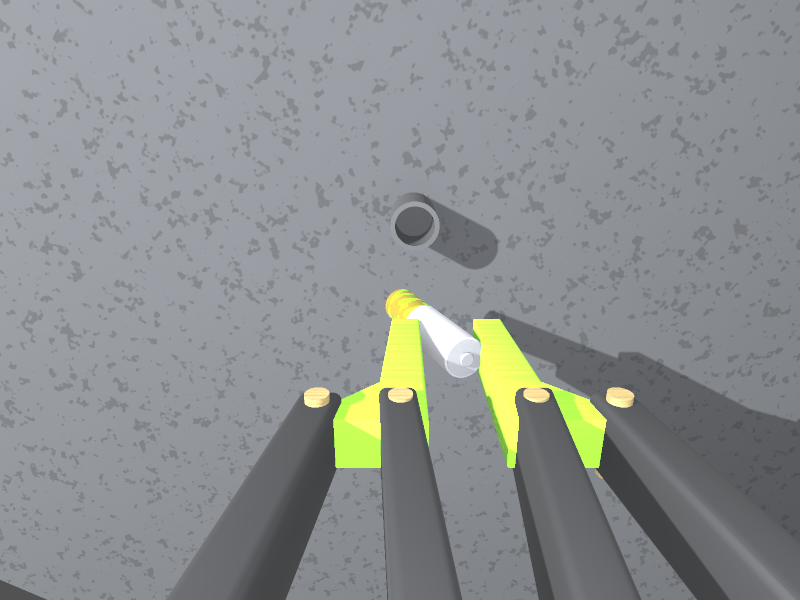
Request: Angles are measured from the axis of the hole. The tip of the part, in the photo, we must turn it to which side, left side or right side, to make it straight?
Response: right

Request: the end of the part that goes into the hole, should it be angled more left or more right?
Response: right

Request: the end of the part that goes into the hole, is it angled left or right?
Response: left

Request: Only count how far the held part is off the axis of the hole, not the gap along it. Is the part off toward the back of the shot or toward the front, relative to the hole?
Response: Toward the back

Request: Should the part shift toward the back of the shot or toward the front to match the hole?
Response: Toward the front

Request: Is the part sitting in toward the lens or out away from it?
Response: out

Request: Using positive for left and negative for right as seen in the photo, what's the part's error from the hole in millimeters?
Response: +5.8 mm

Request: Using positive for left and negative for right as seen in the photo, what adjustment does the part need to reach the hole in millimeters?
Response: -5.8 mm
